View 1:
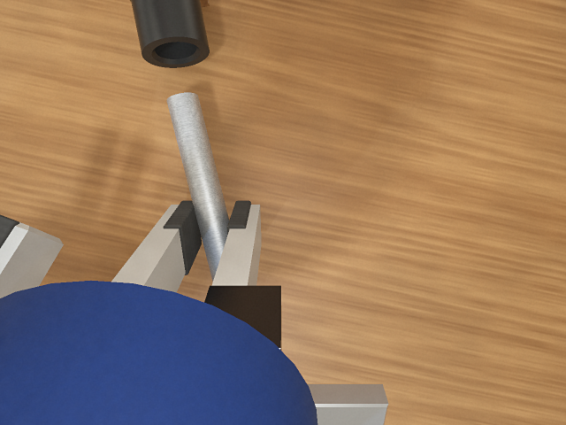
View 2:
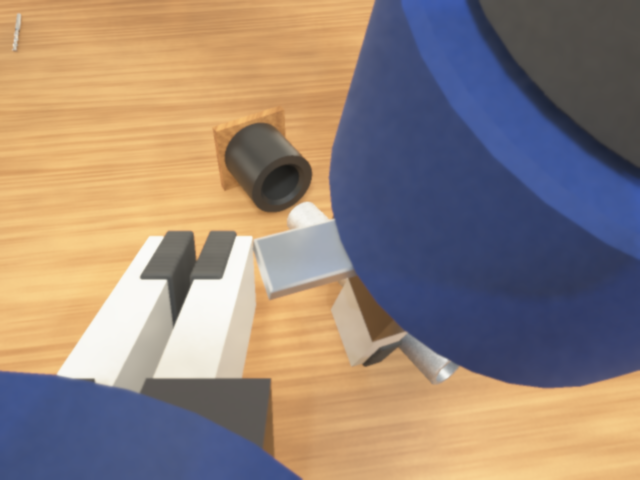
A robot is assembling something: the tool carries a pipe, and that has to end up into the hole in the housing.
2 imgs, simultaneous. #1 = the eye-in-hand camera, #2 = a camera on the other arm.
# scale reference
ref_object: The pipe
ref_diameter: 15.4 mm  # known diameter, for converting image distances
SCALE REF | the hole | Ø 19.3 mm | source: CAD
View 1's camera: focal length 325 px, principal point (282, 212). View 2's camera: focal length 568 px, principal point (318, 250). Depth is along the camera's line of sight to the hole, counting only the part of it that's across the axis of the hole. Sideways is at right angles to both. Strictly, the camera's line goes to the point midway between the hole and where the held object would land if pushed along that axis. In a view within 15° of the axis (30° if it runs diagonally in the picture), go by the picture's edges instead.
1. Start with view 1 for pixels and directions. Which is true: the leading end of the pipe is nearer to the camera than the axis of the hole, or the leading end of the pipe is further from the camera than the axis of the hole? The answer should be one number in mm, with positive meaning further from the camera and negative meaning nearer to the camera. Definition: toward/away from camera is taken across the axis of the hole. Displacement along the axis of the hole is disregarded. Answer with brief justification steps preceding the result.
View 1: tip at (182, 98), hole at (176, 53)
View 2: tip at (301, 216), hole at (283, 184)
Let g be the gap along the axis, d the offset away from view 1's camera, and s the offset to the right in view 1
s ≈ -1.4 mm
In view 1 it looks 19.9 mm out along the axis: 0.91 g + 0.42 d = 19.9
In view 2 it looks -3.0 mm across the axis (right is positive): -0.67 d + 0.74 s = -3.0
Solving: g = 20.5 mm, d = 2.9 mm
Answer: +2.9
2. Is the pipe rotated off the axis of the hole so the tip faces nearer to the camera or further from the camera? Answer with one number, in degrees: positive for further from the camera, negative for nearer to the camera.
+1
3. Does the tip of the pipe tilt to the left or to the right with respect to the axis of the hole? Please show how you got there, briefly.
Tip at (182, 98)
50 mm back along its center line: (207, 197)
If it were straight, that would be at (202, 198)
The difference has a component of 5.5 px to the right
At about 2.04 px/mm, that's 5.5 / 2.04 = 2.7 mm
Its rear end leans asin(2.7 / 50) = 3° that way, so its tip points to the left
Answer: Left
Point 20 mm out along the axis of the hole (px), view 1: (184, 95)
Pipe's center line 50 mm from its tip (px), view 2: (371, 289)
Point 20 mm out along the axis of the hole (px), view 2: (304, 210)
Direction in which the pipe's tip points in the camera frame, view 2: [-0.56, -0.60, 0.57]
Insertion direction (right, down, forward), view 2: [-0.52, -0.62, 0.59]
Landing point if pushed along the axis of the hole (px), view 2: (279, 190)
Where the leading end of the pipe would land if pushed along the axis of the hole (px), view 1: (174, 56)
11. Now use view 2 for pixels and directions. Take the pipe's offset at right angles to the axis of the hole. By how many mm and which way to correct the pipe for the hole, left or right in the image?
3.0 mm right
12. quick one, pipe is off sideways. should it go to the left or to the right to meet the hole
to the right
